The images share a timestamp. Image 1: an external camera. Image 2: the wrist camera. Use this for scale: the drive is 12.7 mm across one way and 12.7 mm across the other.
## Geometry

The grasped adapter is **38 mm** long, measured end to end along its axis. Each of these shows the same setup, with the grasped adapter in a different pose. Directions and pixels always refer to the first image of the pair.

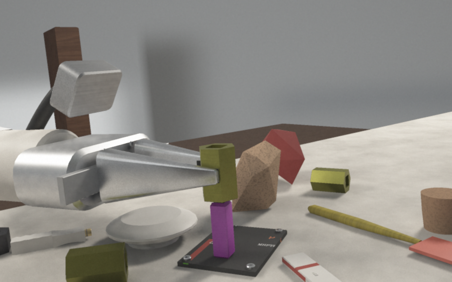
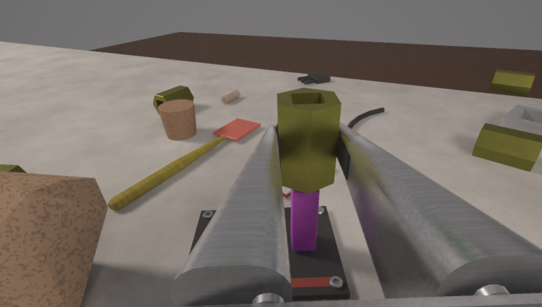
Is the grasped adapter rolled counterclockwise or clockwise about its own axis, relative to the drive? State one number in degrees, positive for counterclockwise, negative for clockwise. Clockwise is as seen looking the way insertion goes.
0
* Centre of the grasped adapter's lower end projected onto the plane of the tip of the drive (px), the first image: (220, 201)
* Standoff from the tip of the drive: 3.0 mm

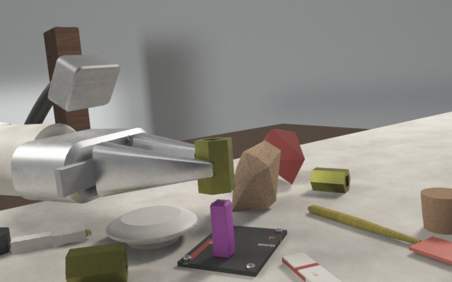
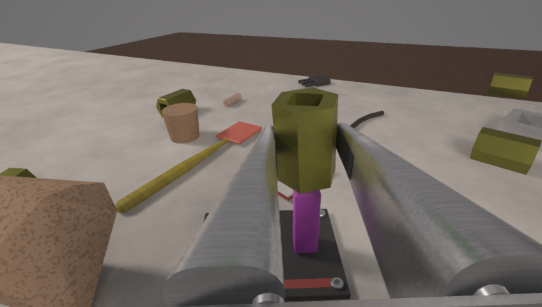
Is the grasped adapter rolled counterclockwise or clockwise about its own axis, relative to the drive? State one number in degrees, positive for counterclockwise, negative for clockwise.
-20
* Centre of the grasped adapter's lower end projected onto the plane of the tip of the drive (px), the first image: (217, 200)
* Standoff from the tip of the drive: 7.8 mm

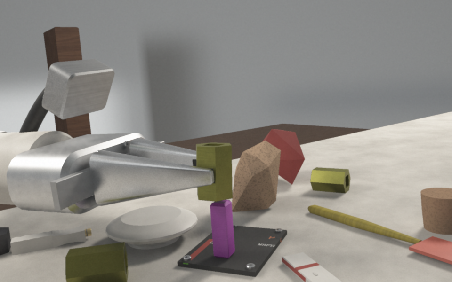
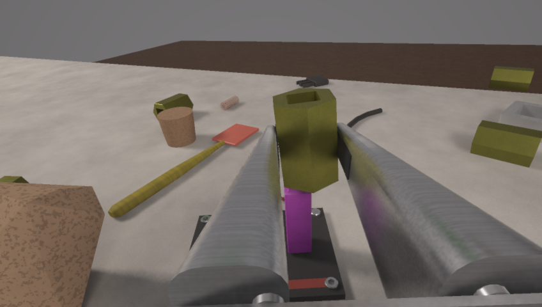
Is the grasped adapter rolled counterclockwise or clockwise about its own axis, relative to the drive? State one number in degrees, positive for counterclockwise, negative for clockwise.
0
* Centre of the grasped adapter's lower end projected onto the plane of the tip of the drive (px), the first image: (215, 203)
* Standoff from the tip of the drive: 4.9 mm

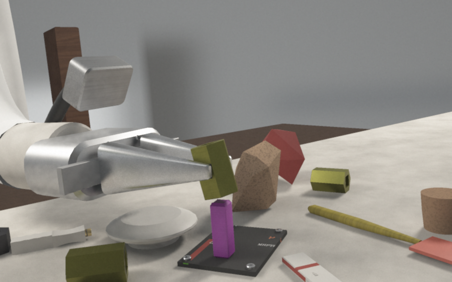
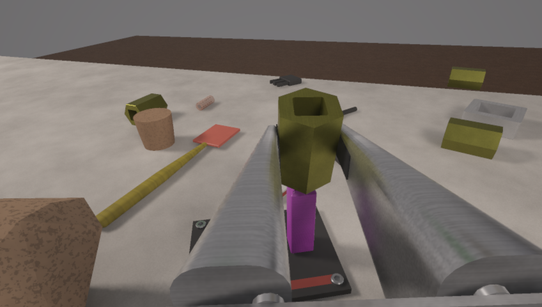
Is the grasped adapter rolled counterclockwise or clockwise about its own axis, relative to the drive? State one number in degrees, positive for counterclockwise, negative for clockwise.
-7
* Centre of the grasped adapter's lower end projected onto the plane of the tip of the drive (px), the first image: (222, 201)
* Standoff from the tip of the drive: 5.9 mm

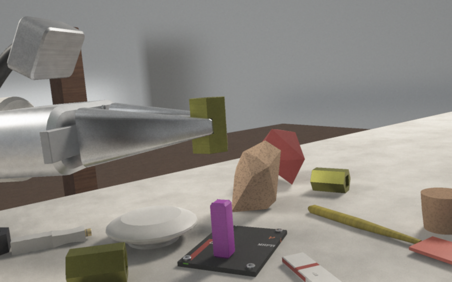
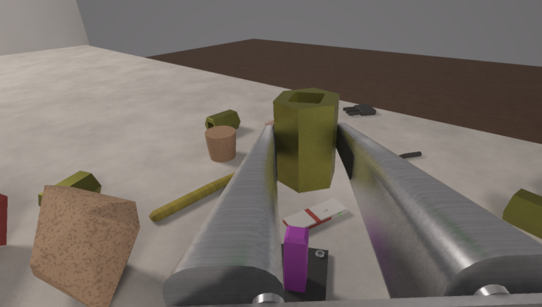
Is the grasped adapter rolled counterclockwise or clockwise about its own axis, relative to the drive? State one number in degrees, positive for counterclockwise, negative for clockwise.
-7
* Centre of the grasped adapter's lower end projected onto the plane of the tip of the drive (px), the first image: (214, 202)
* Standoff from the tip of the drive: 38.8 mm
